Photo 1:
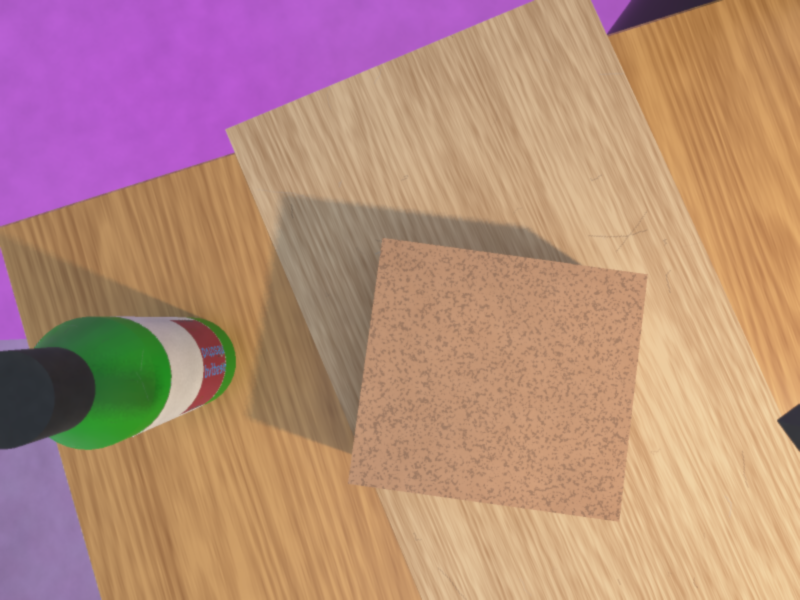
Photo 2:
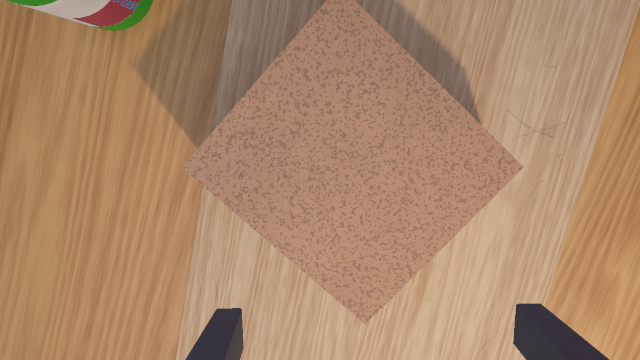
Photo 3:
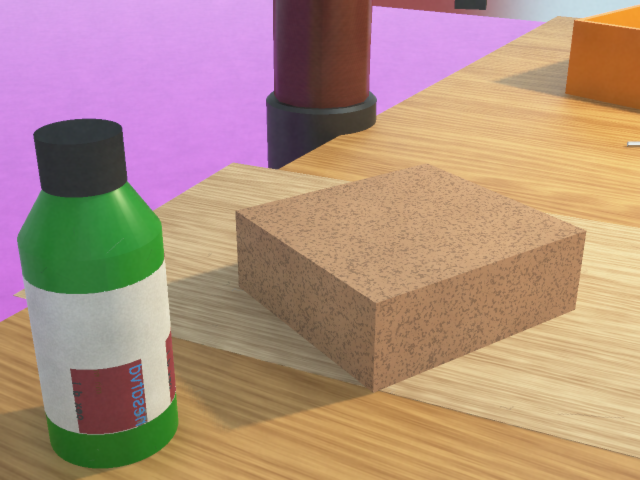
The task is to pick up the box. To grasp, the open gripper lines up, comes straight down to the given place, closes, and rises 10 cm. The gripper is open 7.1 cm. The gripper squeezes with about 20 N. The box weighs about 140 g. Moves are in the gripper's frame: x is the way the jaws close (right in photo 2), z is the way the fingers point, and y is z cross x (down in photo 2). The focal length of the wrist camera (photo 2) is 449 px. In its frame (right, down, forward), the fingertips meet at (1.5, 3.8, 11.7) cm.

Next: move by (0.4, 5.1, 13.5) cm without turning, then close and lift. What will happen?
It slips out as the fingers close.
